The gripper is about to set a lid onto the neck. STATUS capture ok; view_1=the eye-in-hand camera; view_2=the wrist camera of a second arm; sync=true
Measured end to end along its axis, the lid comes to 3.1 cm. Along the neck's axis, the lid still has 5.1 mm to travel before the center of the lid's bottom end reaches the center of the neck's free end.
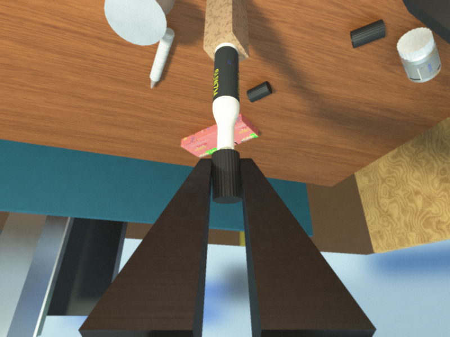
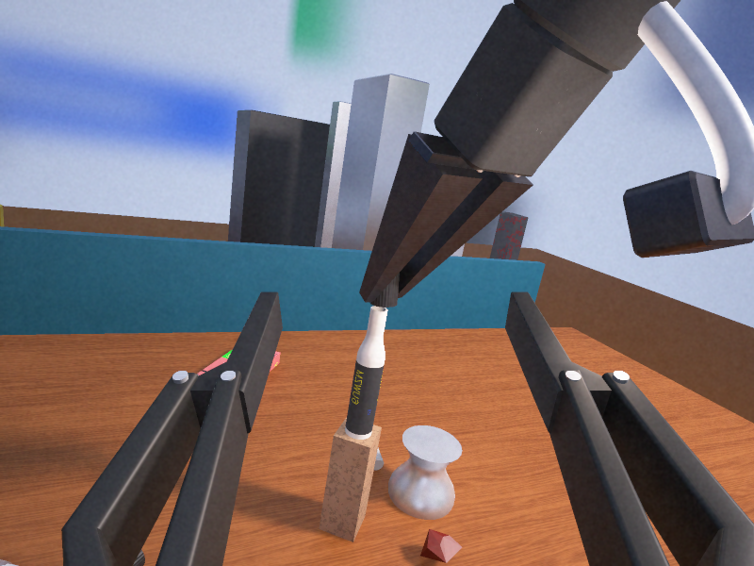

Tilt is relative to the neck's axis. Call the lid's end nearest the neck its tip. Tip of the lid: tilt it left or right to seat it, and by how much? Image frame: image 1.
Right by 3°
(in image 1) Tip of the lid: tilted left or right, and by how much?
Left by 3°
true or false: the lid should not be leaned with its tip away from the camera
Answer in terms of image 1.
false
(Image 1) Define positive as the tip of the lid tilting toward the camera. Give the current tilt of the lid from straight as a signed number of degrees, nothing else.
5
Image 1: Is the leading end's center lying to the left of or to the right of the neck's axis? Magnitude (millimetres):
0.1 mm left
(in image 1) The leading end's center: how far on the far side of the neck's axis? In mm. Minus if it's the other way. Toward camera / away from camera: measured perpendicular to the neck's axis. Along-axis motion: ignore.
-3.2
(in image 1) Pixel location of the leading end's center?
(225, 154)
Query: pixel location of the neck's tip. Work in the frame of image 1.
(225, 151)
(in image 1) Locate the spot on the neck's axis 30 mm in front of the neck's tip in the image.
(225, 191)
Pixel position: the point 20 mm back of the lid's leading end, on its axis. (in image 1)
(226, 183)
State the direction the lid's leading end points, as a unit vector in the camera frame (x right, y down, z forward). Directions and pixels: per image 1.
[-0.04, -0.93, 0.37]
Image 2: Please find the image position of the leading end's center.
(383, 303)
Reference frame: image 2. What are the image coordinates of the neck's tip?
(379, 308)
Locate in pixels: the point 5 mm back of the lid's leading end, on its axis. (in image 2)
(383, 296)
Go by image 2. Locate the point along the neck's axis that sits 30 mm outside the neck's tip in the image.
(386, 267)
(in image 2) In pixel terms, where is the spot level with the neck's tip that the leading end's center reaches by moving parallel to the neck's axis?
(382, 310)
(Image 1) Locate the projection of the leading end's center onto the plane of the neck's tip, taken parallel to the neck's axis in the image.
(225, 148)
